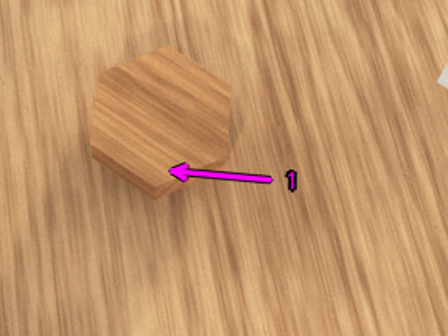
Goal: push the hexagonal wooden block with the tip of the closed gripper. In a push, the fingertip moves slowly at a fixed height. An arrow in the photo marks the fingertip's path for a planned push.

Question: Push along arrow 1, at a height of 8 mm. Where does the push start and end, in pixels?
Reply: From [269, 179] to [172, 171]

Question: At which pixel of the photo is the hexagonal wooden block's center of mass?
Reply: [161, 121]

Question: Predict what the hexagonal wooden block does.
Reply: It slides, and turns clockwise by about 25° (seen from above).
